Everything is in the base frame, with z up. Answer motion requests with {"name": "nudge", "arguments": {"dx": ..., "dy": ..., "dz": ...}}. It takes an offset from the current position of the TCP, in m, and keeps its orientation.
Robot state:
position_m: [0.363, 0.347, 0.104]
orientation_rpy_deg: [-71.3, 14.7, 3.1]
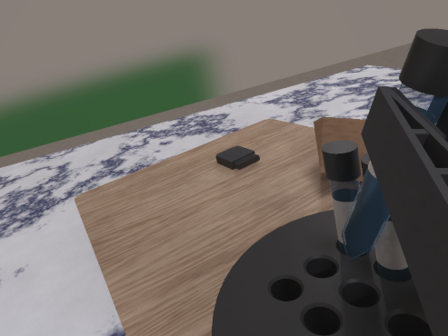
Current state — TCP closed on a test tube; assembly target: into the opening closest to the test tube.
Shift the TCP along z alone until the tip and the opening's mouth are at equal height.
{"name": "nudge", "arguments": {"dx": 0.000, "dy": 0.000, "dz": -0.011}}
